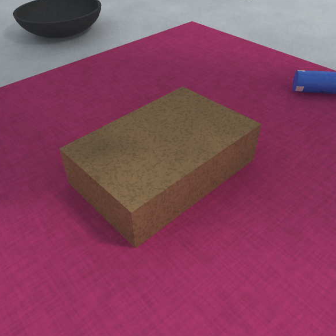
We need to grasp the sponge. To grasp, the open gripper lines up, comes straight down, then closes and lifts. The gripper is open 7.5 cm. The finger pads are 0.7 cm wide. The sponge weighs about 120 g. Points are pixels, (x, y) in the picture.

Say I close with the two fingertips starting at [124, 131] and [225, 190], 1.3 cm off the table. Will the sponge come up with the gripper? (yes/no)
yes
